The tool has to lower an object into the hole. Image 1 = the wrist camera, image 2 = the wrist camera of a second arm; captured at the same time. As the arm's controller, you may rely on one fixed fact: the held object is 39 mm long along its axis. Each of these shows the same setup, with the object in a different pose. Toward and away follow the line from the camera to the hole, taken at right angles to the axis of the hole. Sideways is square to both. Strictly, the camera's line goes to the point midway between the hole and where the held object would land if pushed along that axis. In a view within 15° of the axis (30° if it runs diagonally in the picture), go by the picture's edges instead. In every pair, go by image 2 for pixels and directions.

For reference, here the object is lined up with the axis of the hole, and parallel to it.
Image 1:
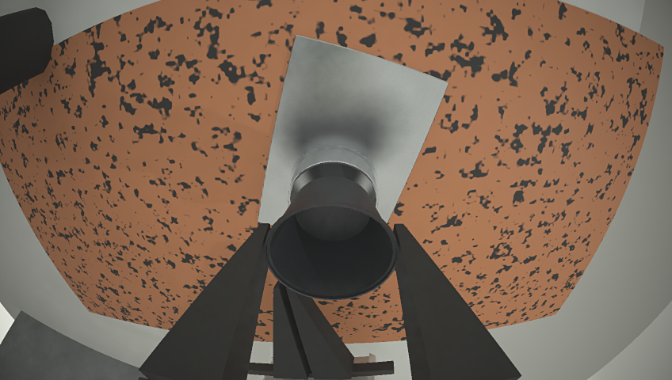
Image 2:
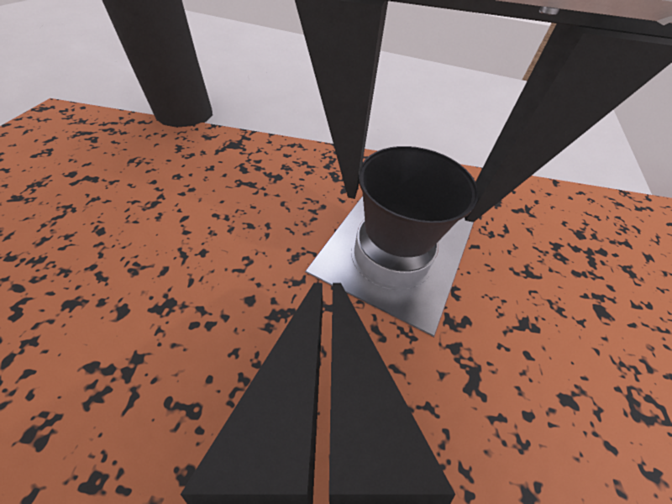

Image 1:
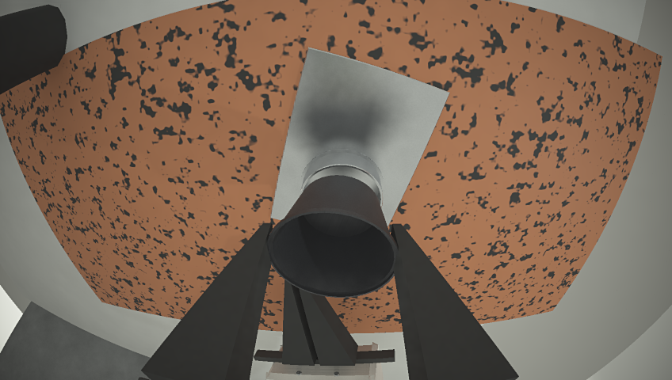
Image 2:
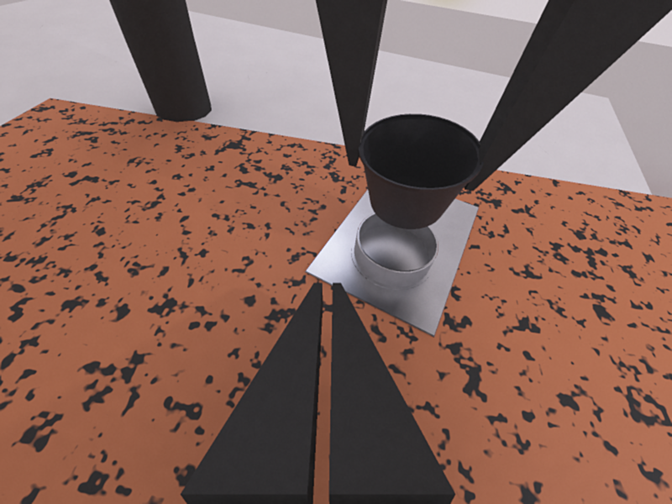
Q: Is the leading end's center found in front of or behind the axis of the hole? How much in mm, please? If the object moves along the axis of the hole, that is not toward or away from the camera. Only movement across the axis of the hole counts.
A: behind, 11 mm
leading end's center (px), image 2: x=406, y=201
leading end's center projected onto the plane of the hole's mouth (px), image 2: x=398, y=226
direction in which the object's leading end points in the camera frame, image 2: [0.02, 0.58, 0.82]
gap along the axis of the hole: 23 mm

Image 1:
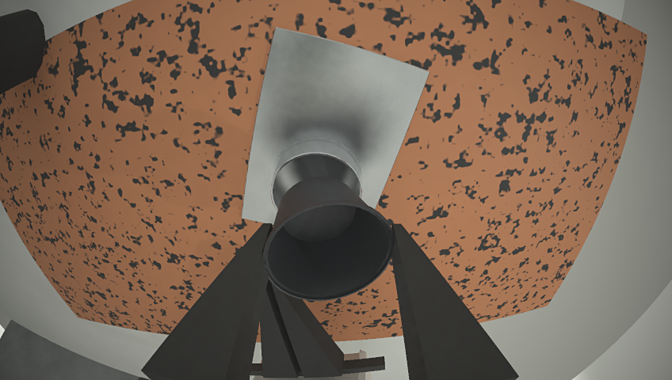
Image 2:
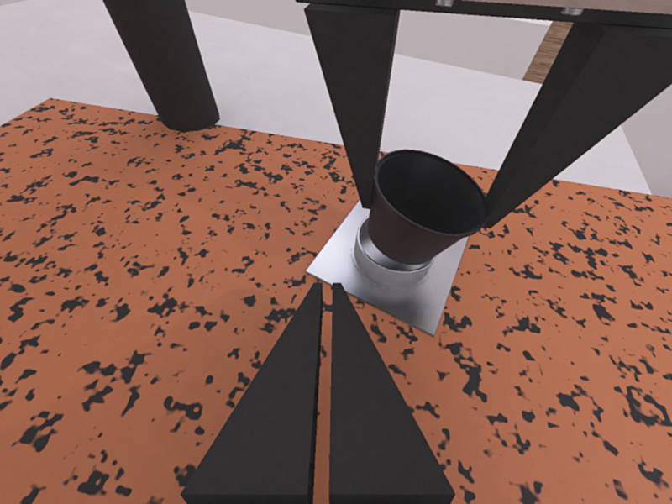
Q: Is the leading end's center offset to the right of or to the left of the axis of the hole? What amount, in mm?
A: right, 2 mm
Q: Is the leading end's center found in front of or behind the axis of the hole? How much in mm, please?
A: in front, 5 mm
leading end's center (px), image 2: x=402, y=234
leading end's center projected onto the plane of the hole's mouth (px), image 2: x=398, y=244
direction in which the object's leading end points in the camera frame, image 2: [-0.22, 0.57, 0.79]
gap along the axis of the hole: 10 mm

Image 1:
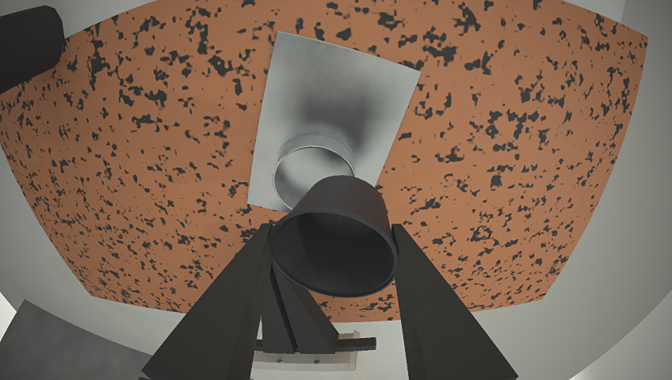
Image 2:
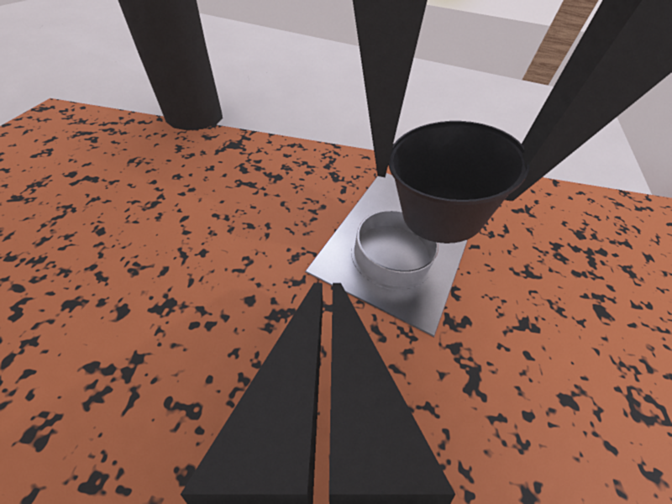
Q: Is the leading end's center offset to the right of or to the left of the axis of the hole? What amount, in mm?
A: right, 20 mm
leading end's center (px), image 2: x=442, y=213
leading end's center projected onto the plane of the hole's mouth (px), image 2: x=428, y=243
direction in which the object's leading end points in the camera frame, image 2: [0.13, 0.60, 0.79]
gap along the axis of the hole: 28 mm

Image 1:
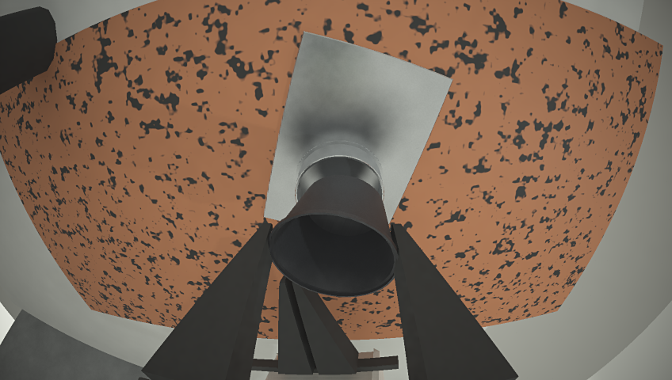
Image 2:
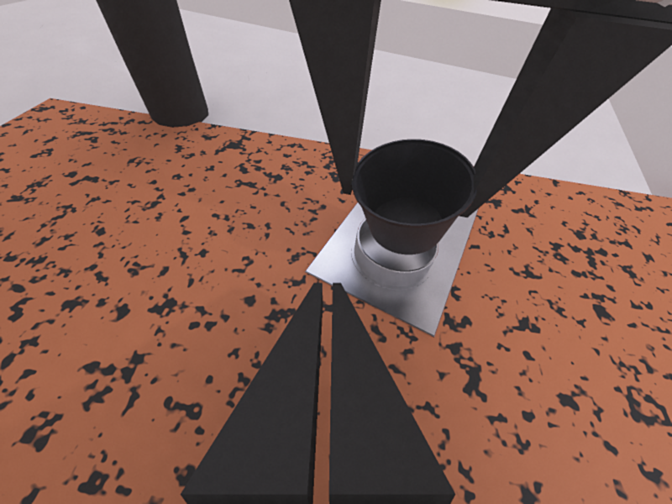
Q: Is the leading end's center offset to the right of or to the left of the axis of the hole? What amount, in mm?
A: right, 2 mm
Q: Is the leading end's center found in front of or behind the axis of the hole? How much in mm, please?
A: behind, 1 mm
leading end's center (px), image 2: x=406, y=224
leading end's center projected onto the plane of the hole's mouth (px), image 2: x=401, y=238
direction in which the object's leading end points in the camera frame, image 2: [0.11, 0.55, 0.83]
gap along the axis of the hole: 13 mm
